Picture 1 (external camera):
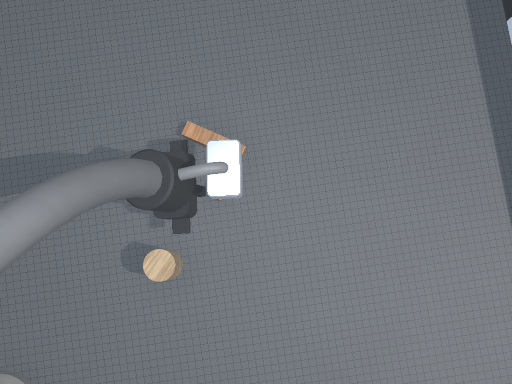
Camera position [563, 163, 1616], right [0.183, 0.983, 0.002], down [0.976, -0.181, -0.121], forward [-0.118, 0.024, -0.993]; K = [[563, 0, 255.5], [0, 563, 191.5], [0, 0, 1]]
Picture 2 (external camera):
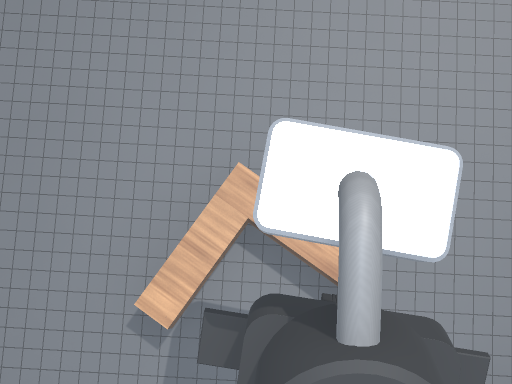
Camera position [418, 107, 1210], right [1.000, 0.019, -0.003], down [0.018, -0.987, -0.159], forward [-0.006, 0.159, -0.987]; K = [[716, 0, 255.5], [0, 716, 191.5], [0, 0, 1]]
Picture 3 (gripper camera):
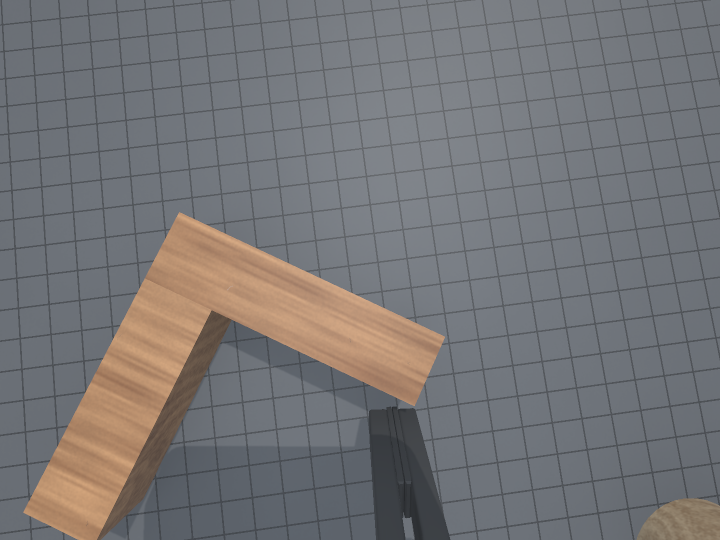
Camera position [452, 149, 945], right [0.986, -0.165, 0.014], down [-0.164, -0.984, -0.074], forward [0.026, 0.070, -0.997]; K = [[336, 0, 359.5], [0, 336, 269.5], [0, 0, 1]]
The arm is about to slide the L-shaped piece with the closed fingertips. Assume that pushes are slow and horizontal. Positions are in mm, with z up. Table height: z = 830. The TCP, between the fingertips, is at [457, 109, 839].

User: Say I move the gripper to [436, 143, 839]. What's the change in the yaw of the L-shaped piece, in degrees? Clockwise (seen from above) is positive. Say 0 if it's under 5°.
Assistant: -16

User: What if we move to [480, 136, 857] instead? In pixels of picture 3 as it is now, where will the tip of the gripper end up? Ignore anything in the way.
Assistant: [467, 325]
